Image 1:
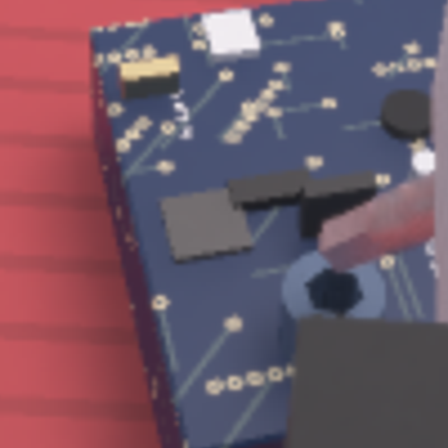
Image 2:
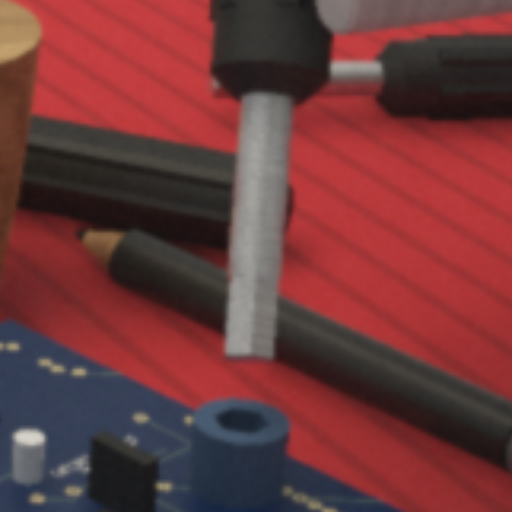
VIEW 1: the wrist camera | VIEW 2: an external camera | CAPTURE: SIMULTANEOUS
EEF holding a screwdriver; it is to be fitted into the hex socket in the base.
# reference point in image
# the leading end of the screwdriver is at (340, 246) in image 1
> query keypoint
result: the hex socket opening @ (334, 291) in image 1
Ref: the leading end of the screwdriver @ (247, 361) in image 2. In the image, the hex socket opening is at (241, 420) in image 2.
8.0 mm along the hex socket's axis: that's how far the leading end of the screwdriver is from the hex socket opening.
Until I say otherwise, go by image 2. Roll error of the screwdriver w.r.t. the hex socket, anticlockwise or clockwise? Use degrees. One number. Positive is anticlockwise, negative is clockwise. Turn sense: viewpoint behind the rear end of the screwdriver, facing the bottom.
-17
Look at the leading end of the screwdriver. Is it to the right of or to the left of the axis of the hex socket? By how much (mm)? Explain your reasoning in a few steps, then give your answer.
Bottom at (247, 361), hex socket at (241, 420)
Gap along the axis ≈ 8.0 mm
Pushed straight in, it lands at (242, 420)
Its miss has a component of 0.2 px to the right
Scale that way ≈ 8.35 px/mm
Offset = 0.2 / 8.35 = 0.0 mm
Final answer: 0.0 mm
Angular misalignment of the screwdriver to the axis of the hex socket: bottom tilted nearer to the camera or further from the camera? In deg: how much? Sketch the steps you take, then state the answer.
If it were straight, the screwdriver would be seen about 64° from end-on
It's seen about 98° from end-on
Its rear end leans 98 - 64 = 34° further from the camera, so its bottom points nearer to the camera
Final answer: 34 deg nearer
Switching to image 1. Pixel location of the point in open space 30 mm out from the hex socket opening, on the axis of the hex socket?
(357, 109)
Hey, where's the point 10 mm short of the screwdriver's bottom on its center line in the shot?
(391, 223)
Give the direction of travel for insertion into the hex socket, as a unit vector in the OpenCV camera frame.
[-0.09, 0.76, 0.64]
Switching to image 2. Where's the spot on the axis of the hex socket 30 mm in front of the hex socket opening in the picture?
(263, 191)
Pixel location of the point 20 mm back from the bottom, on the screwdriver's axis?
(260, 197)
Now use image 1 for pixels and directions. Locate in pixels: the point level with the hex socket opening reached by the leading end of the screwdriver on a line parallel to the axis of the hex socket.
(334, 291)
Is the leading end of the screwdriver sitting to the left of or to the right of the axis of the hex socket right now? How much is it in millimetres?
0.0 mm
